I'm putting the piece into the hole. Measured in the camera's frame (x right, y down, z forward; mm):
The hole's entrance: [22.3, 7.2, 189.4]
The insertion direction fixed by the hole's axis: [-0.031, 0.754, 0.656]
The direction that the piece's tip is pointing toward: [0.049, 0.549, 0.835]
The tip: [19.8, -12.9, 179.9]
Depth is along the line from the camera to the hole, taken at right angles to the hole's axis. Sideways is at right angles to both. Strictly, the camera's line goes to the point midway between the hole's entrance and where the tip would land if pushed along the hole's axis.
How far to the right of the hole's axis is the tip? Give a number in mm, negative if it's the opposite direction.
-4.1
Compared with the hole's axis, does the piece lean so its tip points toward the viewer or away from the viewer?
away
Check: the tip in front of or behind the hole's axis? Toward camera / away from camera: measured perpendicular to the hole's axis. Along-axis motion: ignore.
behind
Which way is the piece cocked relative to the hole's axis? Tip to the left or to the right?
right
